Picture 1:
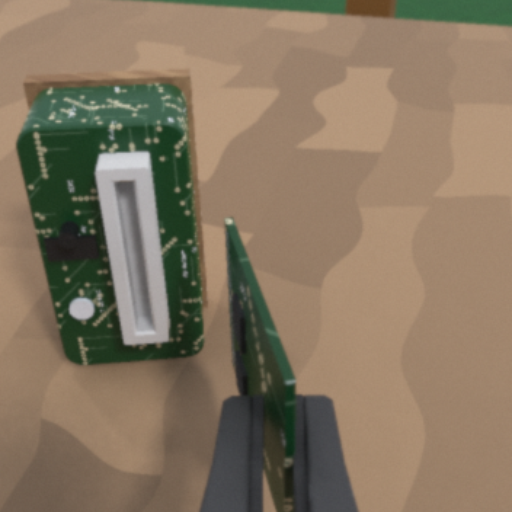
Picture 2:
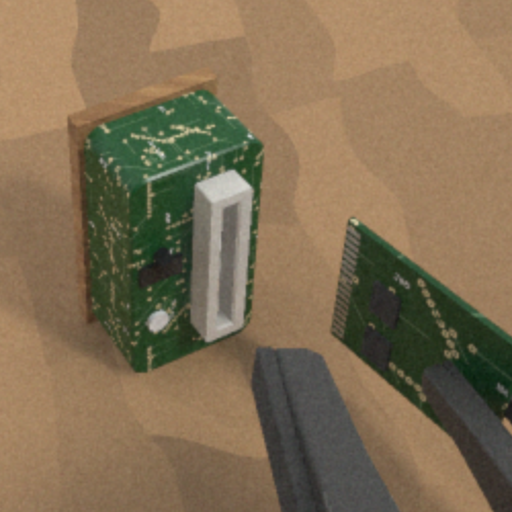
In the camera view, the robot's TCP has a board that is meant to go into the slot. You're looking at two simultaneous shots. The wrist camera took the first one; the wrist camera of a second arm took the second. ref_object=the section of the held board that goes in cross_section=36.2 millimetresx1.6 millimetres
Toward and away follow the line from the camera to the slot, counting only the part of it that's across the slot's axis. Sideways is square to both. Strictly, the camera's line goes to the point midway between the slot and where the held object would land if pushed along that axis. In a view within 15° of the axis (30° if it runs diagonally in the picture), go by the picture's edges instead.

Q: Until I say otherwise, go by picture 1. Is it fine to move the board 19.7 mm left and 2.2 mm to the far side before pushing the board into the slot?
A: Not yet. Swing the board's rear end 8 deg left, pivoting on its leading end. Then make that move, and slide it straight in.
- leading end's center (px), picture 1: (232, 294)
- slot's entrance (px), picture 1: (135, 263)
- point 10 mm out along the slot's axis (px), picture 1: (132, 291)
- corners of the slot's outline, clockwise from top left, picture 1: (113, 183), (133, 182), (153, 332), (136, 333)
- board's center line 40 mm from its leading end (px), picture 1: (283, 448)
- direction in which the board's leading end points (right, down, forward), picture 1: [-0.26, -0.56, 0.79]
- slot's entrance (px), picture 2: (228, 269)
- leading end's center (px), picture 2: (340, 276)
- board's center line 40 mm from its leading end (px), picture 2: (488, 396)
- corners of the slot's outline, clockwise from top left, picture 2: (224, 209), (239, 203), (232, 323), (218, 329)
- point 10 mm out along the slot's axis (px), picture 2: (253, 298)
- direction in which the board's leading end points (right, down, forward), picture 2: [-0.54, -0.51, 0.66]
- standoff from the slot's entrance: 14.2 mm
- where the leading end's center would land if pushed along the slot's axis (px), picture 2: (302, 237)
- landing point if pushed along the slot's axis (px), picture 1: (228, 255)
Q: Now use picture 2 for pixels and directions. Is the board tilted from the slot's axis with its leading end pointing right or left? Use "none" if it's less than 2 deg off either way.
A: left
